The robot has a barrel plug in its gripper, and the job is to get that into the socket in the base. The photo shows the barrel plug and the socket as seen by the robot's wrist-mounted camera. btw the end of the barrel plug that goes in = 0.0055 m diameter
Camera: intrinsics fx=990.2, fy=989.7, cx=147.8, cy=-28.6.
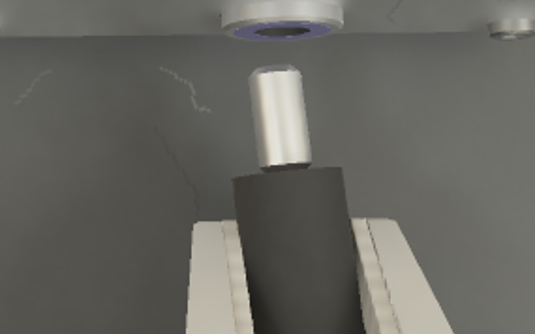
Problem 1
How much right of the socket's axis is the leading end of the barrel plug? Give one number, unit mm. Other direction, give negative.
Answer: -1.1
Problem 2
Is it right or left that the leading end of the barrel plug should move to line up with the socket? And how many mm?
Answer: right, 1.1 mm
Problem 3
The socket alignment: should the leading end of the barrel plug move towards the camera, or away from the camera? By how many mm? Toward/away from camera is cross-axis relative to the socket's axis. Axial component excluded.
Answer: away, 0.6 mm
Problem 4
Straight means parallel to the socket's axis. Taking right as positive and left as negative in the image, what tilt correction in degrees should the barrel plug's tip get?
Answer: 5°
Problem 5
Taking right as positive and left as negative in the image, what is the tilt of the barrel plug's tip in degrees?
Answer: -5°
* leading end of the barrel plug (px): (273, 68)
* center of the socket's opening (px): (282, 31)
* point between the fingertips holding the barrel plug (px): (291, 233)
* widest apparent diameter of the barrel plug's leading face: 36 px
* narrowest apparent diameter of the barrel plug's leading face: 6 px
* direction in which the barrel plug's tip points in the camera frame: [-0.09, -0.96, 0.26]
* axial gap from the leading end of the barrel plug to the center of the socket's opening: 4.0 mm
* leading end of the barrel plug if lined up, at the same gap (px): (283, 68)
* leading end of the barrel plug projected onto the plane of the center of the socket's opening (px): (271, 30)
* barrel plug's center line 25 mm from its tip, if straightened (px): (284, 317)
